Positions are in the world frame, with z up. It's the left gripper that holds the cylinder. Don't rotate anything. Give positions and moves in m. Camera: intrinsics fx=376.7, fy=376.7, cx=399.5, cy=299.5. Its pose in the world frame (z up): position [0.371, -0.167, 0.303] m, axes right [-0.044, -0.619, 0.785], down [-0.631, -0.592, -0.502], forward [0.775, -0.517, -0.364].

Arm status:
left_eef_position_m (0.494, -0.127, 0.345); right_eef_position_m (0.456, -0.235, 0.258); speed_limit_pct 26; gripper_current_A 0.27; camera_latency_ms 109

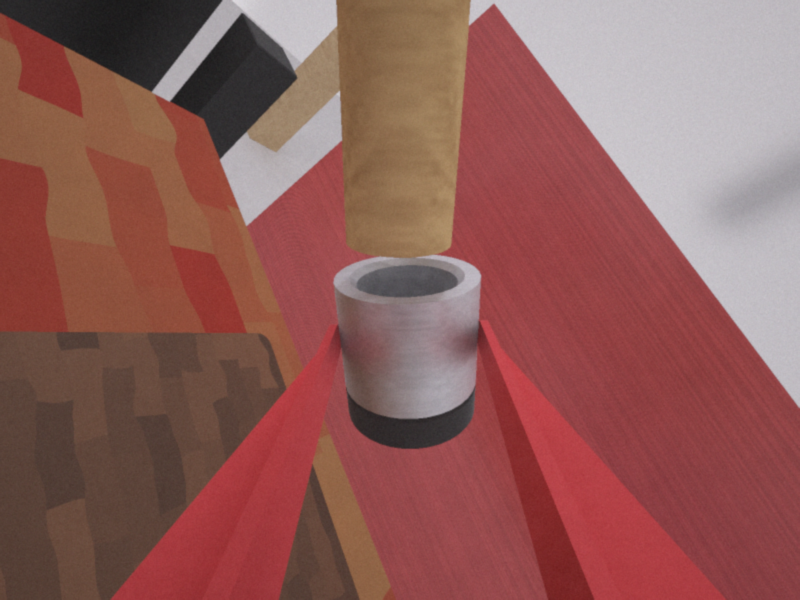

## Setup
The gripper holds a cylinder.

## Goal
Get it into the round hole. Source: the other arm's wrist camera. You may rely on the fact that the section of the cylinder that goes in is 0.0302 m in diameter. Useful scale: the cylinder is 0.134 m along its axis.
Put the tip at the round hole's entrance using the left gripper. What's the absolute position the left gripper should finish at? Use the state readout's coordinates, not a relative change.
(0.491, -0.136, 0.341)
